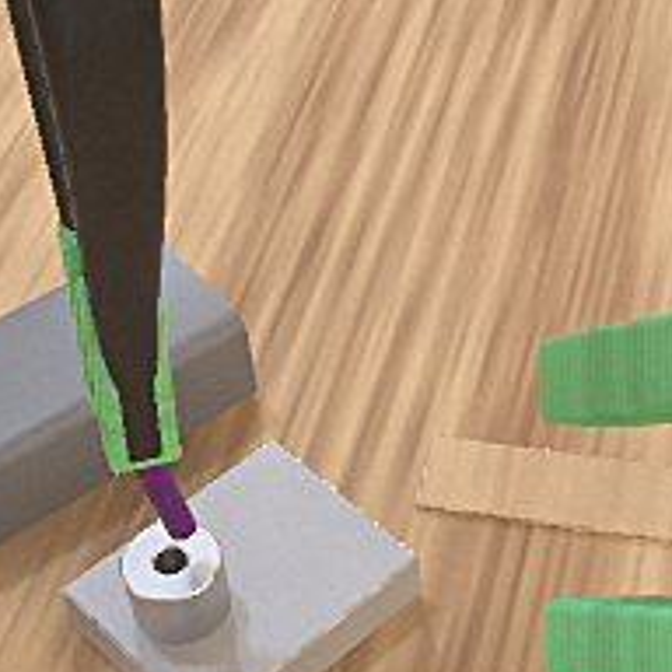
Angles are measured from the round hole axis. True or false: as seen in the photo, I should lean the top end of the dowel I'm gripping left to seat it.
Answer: False
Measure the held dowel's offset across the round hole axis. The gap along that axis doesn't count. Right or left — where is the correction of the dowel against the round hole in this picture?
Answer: Left
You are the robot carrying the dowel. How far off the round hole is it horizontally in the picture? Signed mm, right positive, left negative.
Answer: +3 mm
